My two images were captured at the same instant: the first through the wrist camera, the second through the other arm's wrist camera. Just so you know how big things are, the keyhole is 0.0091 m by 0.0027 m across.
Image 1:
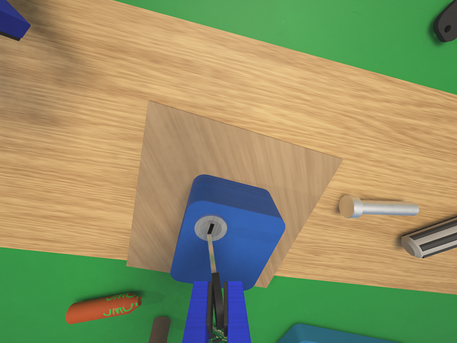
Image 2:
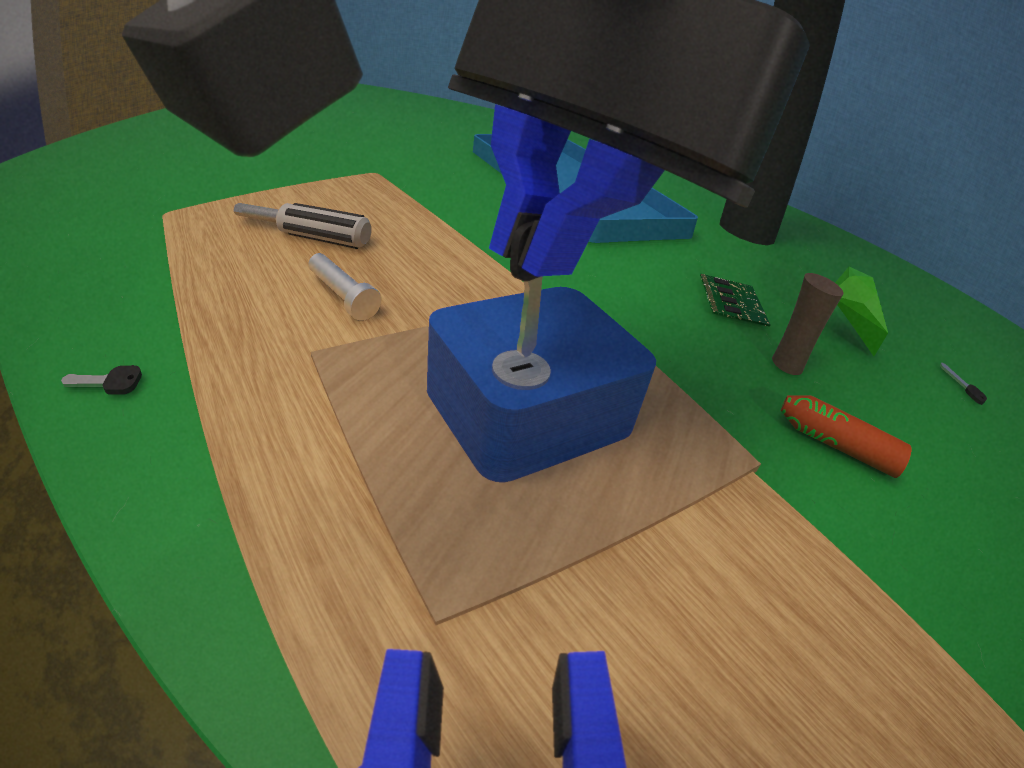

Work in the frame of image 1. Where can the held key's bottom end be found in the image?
(209, 235)
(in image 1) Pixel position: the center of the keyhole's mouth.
(210, 228)
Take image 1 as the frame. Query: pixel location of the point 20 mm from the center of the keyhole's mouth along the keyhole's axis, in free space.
(210, 252)
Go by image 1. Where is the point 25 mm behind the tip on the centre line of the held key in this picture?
(213, 269)
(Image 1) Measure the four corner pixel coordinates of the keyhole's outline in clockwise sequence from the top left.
(210, 223), (214, 224), (211, 234), (207, 233)
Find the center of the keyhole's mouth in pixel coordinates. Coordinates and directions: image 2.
(521, 367)
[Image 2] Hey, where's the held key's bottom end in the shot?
(525, 355)
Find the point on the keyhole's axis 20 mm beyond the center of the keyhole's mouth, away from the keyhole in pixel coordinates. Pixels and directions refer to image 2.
(529, 322)
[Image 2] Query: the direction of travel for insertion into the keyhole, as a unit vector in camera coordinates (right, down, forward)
[-0.12, 0.77, 0.63]
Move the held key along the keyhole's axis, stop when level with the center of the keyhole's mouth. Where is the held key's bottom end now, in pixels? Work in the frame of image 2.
(523, 369)
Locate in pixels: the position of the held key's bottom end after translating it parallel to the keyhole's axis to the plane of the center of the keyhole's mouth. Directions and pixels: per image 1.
(209, 228)
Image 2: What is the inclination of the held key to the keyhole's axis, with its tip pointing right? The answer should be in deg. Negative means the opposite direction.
4
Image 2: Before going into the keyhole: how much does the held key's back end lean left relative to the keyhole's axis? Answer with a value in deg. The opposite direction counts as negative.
4
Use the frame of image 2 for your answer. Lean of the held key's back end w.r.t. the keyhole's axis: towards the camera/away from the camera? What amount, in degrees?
6° away
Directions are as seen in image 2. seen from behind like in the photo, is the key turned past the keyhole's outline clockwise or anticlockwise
anticlockwise
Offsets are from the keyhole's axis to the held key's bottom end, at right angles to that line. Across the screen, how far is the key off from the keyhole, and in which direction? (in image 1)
1.1 mm to the left
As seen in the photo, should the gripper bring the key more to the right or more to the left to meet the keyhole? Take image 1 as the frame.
It should bring it more to the right.
